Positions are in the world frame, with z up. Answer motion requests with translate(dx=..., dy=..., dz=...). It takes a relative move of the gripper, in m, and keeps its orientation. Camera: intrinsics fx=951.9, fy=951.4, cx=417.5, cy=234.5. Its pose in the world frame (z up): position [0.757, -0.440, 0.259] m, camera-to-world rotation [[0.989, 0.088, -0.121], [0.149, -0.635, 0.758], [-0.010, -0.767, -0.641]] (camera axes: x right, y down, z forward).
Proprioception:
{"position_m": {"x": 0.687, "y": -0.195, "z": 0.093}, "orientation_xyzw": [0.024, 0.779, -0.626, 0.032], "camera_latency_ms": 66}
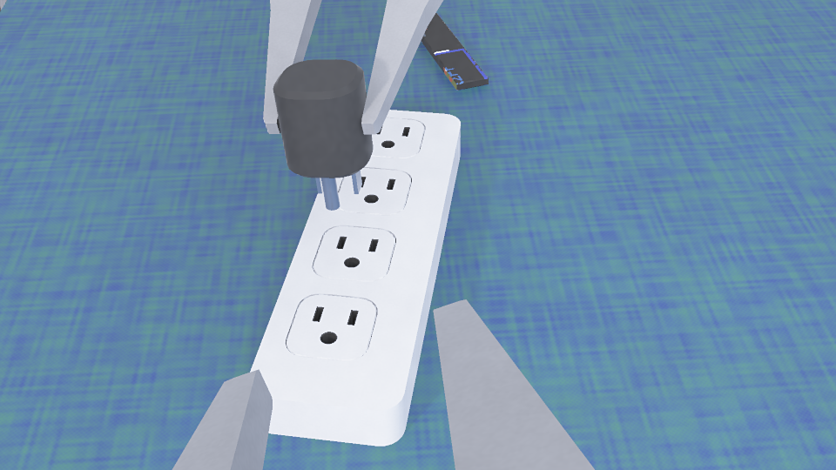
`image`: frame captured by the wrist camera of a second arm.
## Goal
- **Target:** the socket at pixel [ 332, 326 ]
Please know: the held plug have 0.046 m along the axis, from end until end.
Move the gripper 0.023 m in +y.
translate(dx=0.000, dy=0.023, dz=0.000)

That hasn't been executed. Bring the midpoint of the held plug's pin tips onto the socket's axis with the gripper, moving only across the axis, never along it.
translate(dx=-0.001, dy=-0.018, dz=0.000)
